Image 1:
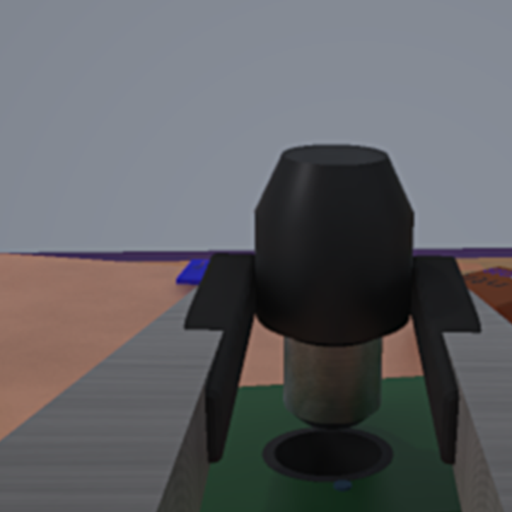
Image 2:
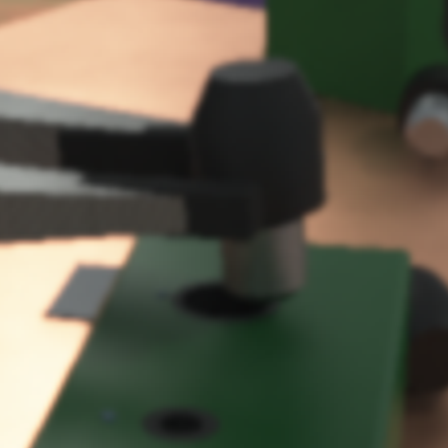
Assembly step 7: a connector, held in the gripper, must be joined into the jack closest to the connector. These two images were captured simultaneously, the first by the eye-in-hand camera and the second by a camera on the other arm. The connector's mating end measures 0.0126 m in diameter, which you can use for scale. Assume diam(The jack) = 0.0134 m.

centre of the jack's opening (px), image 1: (328, 452)
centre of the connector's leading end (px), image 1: (332, 413)
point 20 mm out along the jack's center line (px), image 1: (329, 297)
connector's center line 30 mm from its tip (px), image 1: (334, 187)
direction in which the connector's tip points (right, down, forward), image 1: [-0.02, 0.94, 0.35]
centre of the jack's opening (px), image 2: (225, 300)
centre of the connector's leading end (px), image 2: (266, 292)
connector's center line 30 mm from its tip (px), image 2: (254, 96)
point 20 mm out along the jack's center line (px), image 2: (228, 174)
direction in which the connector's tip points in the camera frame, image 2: [0.07, 0.97, 0.24]
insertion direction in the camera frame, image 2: [-0.02, 0.96, 0.27]
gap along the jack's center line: 2.5 mm
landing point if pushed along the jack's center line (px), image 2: (265, 308)
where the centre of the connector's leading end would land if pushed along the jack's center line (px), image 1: (332, 431)

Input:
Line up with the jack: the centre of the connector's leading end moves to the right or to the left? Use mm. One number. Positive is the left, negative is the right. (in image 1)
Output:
0.5

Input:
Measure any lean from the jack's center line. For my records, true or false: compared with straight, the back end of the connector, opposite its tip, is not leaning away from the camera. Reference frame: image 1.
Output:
True

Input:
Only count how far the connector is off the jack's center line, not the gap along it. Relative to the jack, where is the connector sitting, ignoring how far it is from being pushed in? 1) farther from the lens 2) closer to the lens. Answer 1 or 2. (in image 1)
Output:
1

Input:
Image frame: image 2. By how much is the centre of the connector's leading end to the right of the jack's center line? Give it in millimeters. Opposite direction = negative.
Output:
6.0

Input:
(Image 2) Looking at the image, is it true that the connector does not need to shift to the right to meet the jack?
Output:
Yes

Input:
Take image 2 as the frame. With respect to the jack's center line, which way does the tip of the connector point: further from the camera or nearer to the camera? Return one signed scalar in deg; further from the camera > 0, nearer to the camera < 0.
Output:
-1

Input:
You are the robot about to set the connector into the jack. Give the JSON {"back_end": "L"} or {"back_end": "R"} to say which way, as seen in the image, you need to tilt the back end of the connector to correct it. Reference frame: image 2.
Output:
{"back_end": "R"}

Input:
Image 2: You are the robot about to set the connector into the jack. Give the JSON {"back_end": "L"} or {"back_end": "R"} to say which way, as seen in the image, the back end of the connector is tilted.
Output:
{"back_end": "L"}
